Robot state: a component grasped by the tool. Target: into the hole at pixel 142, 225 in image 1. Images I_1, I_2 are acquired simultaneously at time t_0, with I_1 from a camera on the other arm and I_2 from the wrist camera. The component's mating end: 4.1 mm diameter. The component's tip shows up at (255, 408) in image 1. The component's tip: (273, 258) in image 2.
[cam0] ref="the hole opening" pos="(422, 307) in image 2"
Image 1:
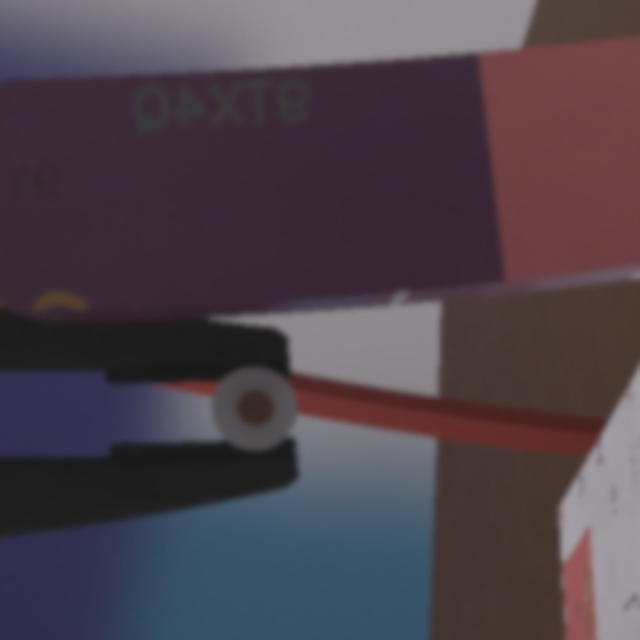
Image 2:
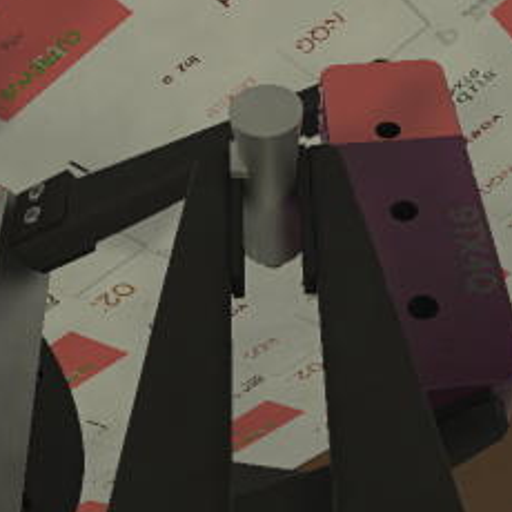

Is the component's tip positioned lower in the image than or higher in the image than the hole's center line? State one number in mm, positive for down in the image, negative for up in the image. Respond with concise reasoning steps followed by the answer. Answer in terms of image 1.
Leading end at (255, 408), hole at (142, 225)
Gap along the axis ≈ 0.3 mm
Pushed straight in, it lands at (255, 408)
Its miss has a component of 179.2 px down in the image
Scale that way ≈ 8.89 px/mm
Offset = 179.2 / 8.89 = 20.2 mm
Final answer: 20.2
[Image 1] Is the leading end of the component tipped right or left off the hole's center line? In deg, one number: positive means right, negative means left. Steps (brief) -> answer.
Leading end at (255, 408)
30 mm back along its center line: (249, 410)
If it were straight, that would be at (267, 407)
The difference has a component of 17.4 px left
At about 7.61 px/mm, that's 17.4 / 7.61 = 2.3 mm
Its tail end leans asin(2.3 / 30) = 4° that way, so its leading end points right
Final answer: 4
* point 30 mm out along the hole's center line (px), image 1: (173, 258)
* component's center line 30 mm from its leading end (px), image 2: (266, 123)
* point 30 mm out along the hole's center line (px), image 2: (441, 161)
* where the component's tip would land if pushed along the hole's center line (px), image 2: (273, 259)
